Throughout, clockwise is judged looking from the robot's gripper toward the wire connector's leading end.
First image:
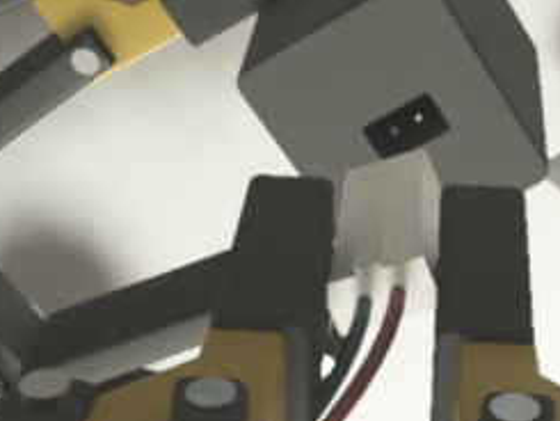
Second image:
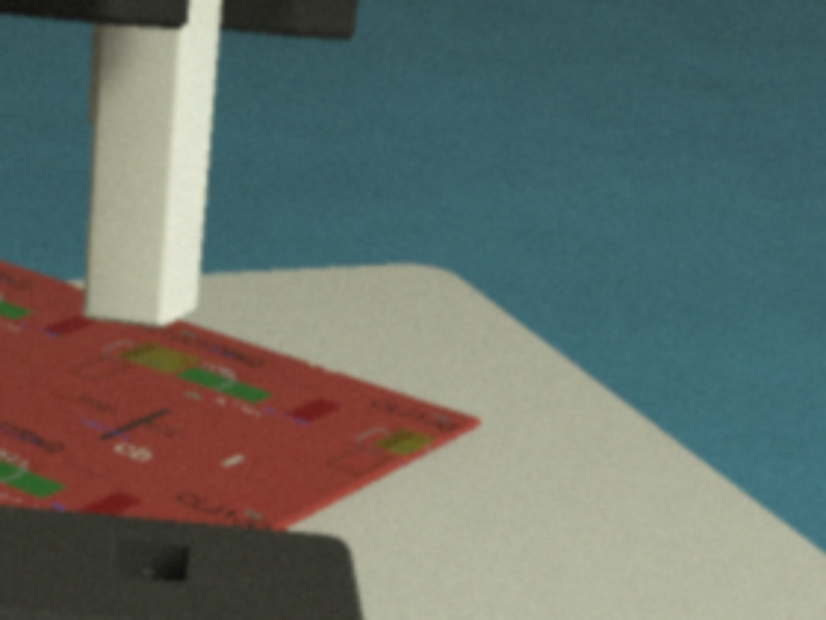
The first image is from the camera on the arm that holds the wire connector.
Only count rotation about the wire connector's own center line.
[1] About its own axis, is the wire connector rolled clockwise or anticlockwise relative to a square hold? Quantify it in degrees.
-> anticlockwise, 22 degrees

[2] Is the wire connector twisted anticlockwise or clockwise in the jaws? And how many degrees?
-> anticlockwise, 22 degrees
